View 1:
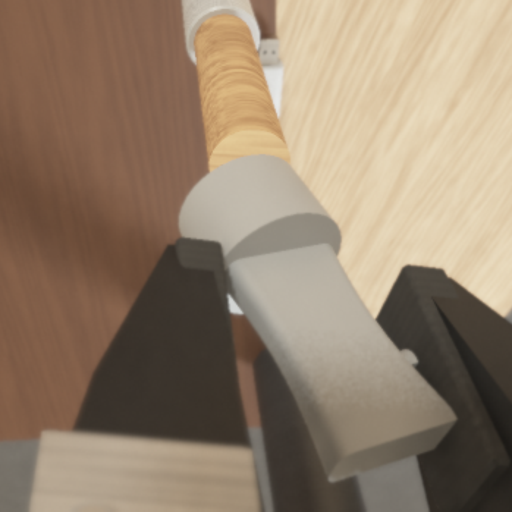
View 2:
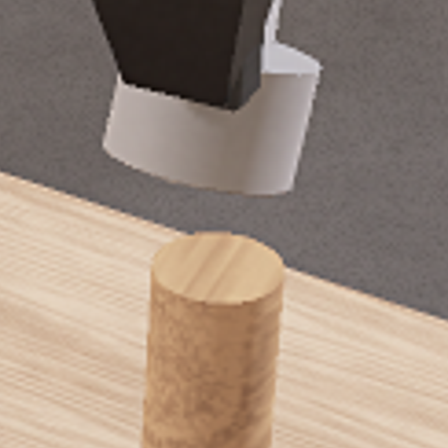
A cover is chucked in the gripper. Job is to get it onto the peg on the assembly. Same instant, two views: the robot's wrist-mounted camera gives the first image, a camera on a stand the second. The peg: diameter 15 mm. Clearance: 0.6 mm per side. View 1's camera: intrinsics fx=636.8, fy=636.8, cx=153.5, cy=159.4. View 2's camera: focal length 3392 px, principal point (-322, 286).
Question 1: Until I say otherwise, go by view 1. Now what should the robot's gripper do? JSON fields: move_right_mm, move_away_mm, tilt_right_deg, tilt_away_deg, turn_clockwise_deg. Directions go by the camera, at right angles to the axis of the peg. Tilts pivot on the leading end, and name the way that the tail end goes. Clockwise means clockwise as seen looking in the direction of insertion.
{"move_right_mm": 3.3, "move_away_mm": 3.1, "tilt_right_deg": -17, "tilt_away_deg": -10, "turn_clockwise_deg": 0}
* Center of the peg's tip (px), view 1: (249, 164)
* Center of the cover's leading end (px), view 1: (238, 204)
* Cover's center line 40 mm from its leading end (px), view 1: (382, 427)
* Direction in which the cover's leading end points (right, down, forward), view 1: [-0.33, -0.61, 0.72]
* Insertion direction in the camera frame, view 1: [0.00, -0.56, 0.83]
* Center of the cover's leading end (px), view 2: (196, 166)
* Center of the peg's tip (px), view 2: (218, 267)
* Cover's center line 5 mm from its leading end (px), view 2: (207, 123)
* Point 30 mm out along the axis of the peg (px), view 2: (234, 34)
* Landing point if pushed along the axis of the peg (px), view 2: (189, 281)
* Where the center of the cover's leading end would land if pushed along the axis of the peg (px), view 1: (229, 153)
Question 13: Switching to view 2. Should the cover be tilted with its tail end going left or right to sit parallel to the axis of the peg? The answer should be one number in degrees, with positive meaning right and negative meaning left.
-9
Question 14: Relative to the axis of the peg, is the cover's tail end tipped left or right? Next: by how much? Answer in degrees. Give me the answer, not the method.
Right, 9 degrees
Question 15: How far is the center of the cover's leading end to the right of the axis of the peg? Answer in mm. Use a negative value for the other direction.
-3.1
